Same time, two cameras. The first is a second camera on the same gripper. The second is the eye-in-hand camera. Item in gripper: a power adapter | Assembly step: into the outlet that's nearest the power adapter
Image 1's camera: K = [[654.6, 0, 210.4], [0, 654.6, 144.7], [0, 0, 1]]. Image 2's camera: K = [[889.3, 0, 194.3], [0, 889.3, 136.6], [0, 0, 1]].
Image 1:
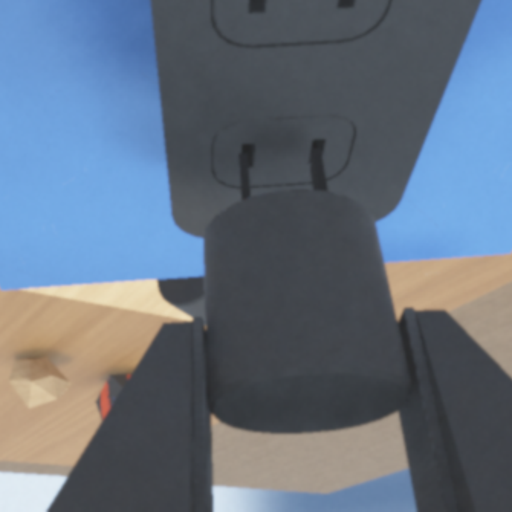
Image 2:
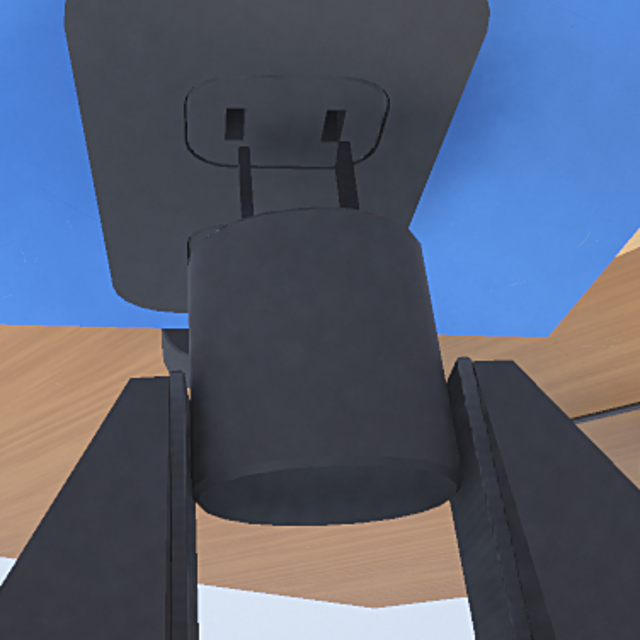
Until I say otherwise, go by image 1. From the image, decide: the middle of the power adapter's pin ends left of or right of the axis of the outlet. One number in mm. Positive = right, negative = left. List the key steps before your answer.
Tip at (279, 160), outlet at (282, 153)
Gap along the axis ≈ 3.1 mm
Pushed straight in, it lands at (276, 146)
Its miss has a component of 4.4 px left
Scale that way ≈ 5.55 px/mm
Offset = 4.4 / 5.55 = 0.8 mm
Answer: -0.8

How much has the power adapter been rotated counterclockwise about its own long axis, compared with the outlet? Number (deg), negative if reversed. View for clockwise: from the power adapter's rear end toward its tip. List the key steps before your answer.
Across its tip, its midline runs from (239, 162) to (319, 157)
Matched to the outlet, that would run from (239, 161) to (319, 159)
So it's rolled about 3° counterclockwise
Answer: 3

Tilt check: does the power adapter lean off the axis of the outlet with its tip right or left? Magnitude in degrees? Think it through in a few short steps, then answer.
Tip at (279, 160)
30 mm back along its center line: (298, 321)
If it were straight, that would be at (307, 321)
The difference has a component of 8.7 px left
At about 6.77 px/mm, that's 8.7 / 6.77 = 1.3 mm
Its rear end leans asin(1.3 / 30) = 2° that way, so its tip points right
Answer: right, 2°

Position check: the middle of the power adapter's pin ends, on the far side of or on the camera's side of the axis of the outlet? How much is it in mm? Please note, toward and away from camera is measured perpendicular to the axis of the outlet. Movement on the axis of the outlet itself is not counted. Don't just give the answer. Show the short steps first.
Image 1: tip at (279, 160), outlet at (282, 153)
Image 2: tip at (292, 155), outlet at (284, 125)
Let g be the gap along the axis, d the offset away from image 1's camera, and s the offset to the right in image 1
s ≈ -0.8 mm
In image 1 it looks 1.0 mm out along the axis: 0.8 g + 0.6 d = 1.0
In image 2 it looks 4.0 mm out along the axis: 0.82 g - 0.58 d + 0.05 s = 4.0
Solving: g = 3.1 mm, d = -2.5 mm
Answer: camera's side, 2.5 mm
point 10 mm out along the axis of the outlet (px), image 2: (286, 191)
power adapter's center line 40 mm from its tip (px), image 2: (323, 476)
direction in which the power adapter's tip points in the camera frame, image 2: [-0.02, -0.82, 0.57]
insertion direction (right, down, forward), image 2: [0.03, -0.82, 0.57]
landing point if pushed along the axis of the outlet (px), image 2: (292, 135)
